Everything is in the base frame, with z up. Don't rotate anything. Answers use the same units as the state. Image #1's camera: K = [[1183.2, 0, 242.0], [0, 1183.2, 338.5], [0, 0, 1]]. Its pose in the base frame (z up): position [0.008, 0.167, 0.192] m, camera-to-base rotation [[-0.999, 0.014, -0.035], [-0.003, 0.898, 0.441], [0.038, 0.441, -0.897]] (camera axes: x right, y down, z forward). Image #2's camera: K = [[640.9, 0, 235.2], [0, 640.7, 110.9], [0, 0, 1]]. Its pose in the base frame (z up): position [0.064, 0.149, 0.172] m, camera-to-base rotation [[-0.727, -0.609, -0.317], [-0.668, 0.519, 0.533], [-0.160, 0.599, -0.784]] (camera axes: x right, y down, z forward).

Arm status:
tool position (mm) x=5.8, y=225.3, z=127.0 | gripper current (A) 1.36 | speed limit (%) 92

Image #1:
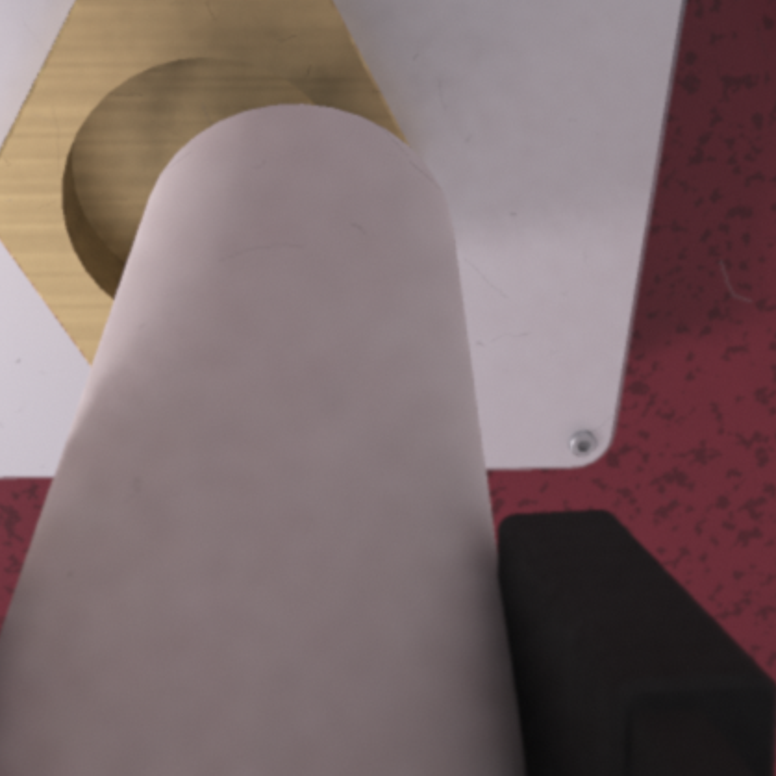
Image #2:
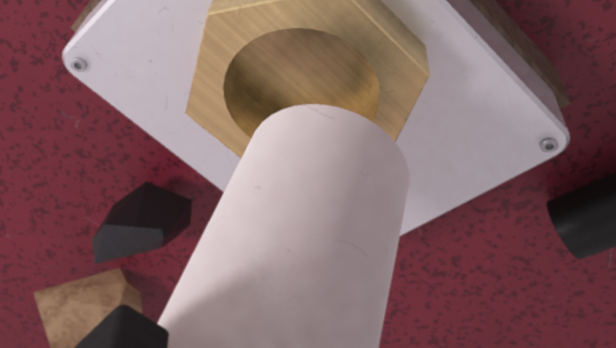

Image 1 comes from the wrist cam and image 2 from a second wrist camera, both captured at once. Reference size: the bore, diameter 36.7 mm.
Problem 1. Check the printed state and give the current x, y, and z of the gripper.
x=5.8, y=225.3, z=127.0
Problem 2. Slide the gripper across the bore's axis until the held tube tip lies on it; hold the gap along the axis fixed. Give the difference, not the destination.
x=10.1, y=0.2, z=0.0
